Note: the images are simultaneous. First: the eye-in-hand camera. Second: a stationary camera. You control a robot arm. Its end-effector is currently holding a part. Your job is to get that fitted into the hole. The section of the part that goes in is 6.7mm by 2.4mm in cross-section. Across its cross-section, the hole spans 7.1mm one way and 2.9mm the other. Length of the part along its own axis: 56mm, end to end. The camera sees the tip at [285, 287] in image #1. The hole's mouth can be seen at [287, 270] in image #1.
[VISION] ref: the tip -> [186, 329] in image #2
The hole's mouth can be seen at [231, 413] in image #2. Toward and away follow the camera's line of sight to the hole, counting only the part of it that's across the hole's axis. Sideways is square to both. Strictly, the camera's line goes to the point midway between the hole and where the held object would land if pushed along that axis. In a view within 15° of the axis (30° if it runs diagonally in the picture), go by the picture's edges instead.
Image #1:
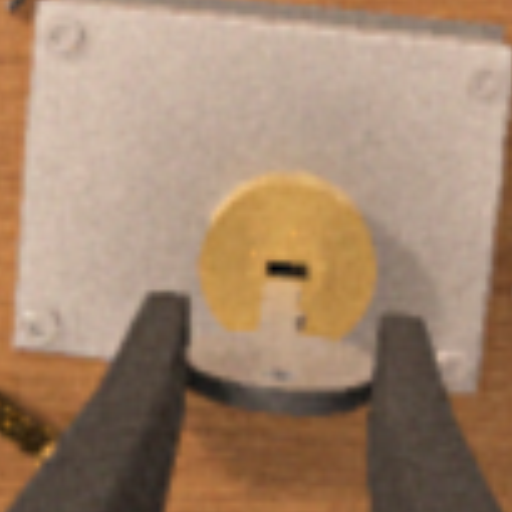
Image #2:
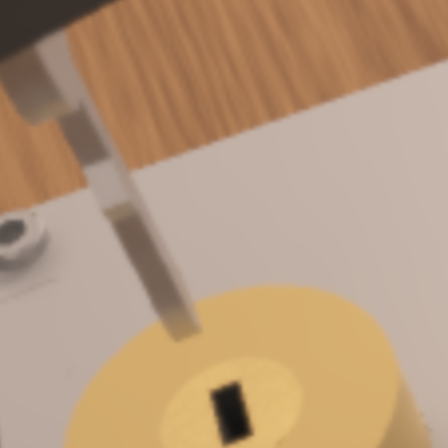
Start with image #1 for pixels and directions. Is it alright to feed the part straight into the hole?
Yes. It's lined up and straight, so slide it straight in.
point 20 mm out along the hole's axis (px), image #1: [284, 299]
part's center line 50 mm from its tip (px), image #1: [279, 384]
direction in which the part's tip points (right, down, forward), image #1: [-0.09, -0.01, 1.00]
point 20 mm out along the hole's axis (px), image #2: [157, 270]
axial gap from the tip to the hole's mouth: 12 mm
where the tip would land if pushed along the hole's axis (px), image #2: [230, 413]
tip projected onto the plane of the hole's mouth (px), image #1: [286, 270]
